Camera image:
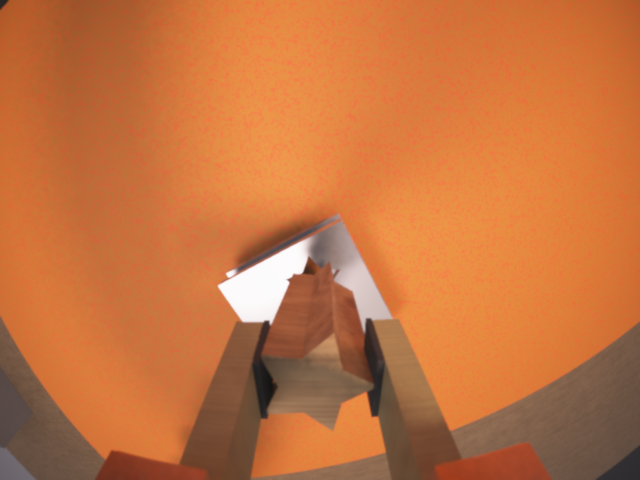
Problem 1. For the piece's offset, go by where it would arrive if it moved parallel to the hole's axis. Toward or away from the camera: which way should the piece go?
Away from the camera
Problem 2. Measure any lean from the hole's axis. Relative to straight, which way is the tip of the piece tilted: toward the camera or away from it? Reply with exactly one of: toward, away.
away
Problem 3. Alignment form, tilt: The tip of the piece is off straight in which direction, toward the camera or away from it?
The tip is off straight by 8.0° away from the camera.
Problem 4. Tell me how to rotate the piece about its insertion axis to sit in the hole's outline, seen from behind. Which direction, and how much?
Counterclockwise, 27.7 degrees
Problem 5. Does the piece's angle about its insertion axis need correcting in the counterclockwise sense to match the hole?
Yes.
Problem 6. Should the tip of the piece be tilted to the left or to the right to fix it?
The tip should be tilted to the left.
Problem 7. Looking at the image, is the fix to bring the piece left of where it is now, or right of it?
The fix is to bring it left.
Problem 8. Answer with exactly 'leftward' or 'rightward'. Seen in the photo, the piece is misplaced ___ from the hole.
rightward
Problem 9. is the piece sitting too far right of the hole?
yes
